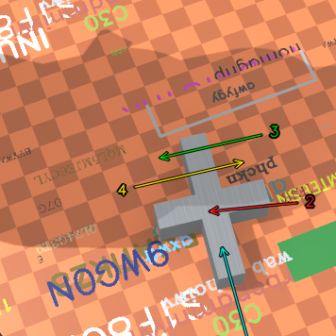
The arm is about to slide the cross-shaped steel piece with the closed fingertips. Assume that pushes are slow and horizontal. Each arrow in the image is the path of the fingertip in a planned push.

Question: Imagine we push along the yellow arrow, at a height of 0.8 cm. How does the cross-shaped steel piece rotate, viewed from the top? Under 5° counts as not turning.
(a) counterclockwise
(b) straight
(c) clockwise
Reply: c
